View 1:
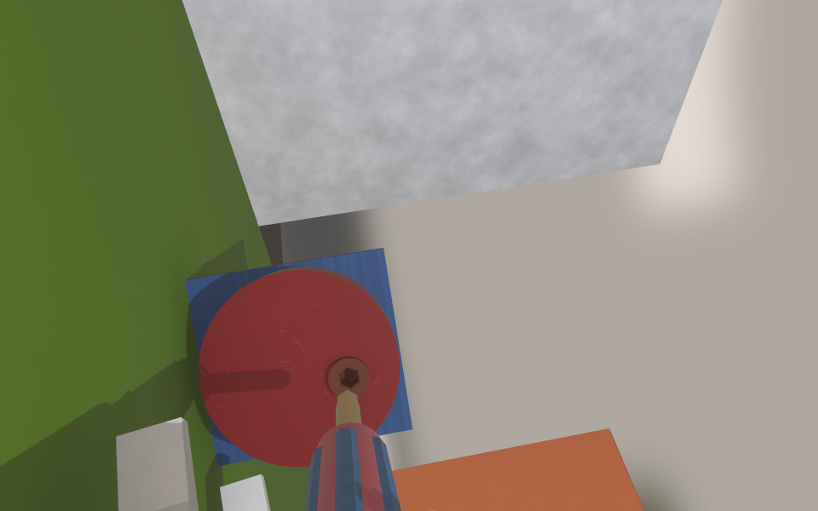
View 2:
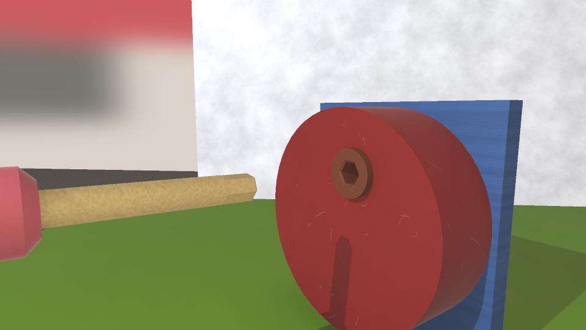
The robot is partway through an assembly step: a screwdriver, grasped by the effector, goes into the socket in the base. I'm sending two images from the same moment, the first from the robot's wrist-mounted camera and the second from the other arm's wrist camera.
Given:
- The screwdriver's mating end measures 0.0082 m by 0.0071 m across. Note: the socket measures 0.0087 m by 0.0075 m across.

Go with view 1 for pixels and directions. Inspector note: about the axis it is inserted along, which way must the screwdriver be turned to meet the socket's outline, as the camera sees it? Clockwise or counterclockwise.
counterclockwise
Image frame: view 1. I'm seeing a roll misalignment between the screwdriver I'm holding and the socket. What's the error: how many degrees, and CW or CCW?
8° CW
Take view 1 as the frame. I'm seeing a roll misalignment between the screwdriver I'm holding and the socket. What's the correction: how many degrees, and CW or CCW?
8° CCW
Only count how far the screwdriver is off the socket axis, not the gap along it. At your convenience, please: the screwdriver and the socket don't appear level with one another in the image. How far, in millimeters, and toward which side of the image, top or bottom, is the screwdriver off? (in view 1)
Toward the top, 1.2 mm
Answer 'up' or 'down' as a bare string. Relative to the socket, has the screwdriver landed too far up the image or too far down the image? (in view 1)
up
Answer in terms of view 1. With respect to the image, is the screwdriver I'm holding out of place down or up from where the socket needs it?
up
